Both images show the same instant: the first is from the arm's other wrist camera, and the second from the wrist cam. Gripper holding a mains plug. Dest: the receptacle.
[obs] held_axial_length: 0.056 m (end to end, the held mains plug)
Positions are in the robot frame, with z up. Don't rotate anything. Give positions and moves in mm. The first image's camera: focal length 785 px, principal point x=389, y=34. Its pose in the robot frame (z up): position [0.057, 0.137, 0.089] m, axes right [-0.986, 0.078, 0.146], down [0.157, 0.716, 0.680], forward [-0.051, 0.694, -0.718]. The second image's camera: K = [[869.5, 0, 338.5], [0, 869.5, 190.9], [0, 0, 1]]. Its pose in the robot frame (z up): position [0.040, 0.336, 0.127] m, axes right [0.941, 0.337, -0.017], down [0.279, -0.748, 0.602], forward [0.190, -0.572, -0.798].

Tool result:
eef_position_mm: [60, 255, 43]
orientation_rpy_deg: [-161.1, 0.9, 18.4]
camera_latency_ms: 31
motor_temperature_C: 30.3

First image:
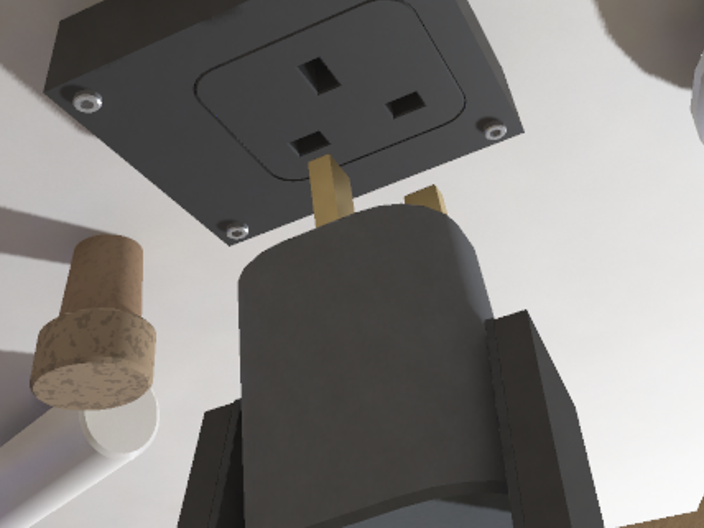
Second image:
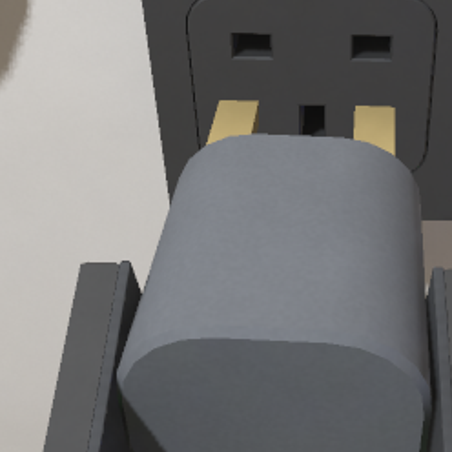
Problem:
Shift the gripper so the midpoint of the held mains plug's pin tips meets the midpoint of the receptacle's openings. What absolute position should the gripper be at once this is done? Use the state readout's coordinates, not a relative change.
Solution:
[60, 255, 21]
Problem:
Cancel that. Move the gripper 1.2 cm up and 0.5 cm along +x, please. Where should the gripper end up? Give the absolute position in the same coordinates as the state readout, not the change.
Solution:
[65, 255, 55]
